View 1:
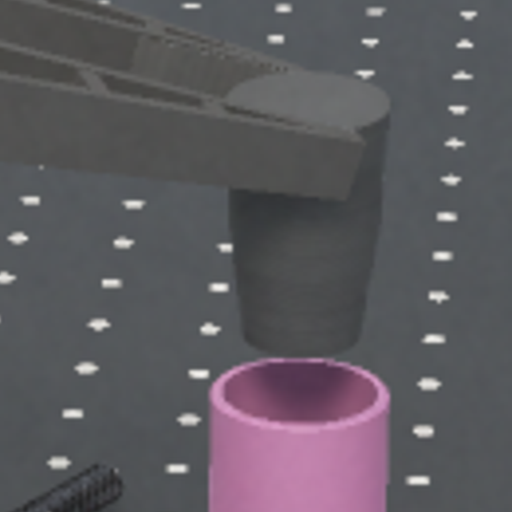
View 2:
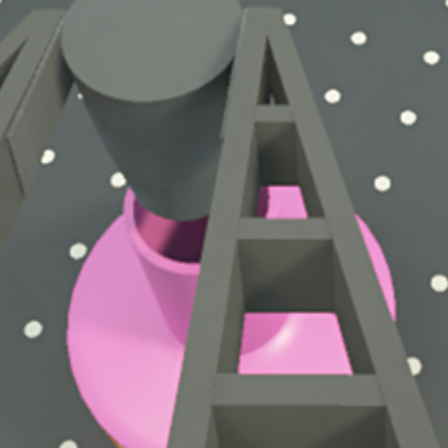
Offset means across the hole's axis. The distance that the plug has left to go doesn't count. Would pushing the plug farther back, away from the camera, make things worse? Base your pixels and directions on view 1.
Yes

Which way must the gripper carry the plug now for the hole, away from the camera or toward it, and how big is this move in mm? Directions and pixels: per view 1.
Toward the camera, 1.5 mm.

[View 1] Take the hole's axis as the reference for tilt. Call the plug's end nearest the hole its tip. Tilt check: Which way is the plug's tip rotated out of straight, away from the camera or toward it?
The tip is rotated 2° away from the camera.

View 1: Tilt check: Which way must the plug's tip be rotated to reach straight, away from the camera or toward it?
The tip must be rotated 2° toward the camera.
